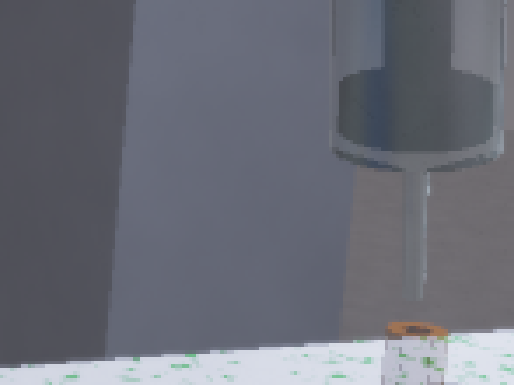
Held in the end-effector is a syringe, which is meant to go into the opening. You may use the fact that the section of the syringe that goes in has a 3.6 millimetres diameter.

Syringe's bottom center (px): (412, 296)
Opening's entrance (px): (417, 329)
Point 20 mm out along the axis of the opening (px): (433, 184)
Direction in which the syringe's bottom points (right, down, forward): [0.00, 0.97, 0.26]
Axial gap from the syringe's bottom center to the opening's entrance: 4.8 mm
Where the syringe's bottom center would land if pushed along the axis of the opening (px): (409, 331)
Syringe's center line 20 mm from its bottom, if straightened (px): (427, 150)

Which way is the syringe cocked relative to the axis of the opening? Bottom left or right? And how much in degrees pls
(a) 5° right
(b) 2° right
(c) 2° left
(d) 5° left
a

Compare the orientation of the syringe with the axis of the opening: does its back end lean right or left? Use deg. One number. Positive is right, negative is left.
-5

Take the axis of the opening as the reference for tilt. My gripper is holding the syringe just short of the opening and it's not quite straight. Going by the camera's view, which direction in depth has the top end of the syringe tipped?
Toward the camera

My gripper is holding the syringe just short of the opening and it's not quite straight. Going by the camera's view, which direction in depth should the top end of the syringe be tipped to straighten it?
Away from the camera
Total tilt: 9°
